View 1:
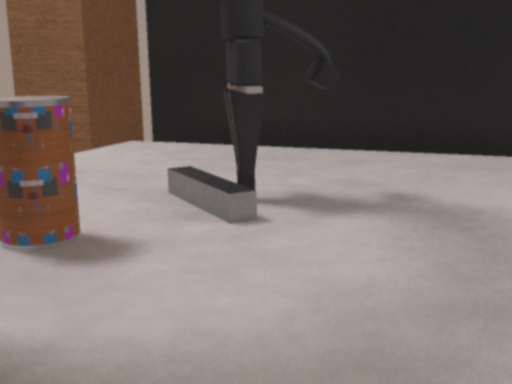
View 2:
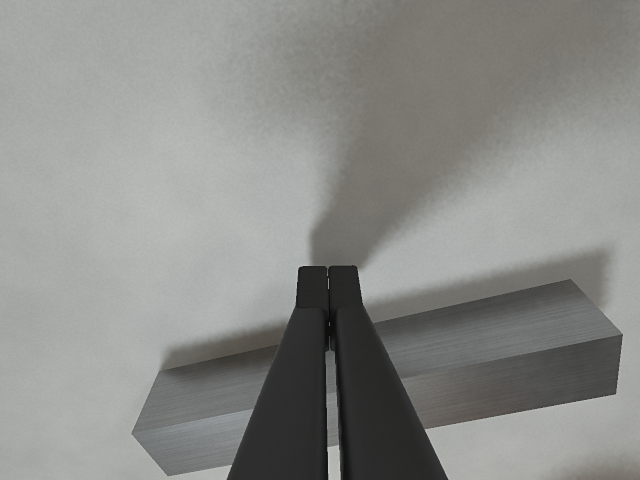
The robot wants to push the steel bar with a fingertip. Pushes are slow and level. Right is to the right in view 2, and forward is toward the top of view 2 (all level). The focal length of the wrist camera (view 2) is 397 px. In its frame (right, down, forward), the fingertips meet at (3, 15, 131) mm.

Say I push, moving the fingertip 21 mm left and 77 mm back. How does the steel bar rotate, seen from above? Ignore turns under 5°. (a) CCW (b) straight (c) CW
a

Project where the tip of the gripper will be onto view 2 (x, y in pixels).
(276, 432)

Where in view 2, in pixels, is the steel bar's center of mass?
(361, 381)

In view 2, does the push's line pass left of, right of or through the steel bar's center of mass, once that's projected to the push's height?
Left of it

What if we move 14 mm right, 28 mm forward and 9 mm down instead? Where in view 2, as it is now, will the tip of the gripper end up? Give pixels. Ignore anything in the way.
(372, 197)

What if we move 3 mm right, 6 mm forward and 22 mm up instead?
(340, 315)
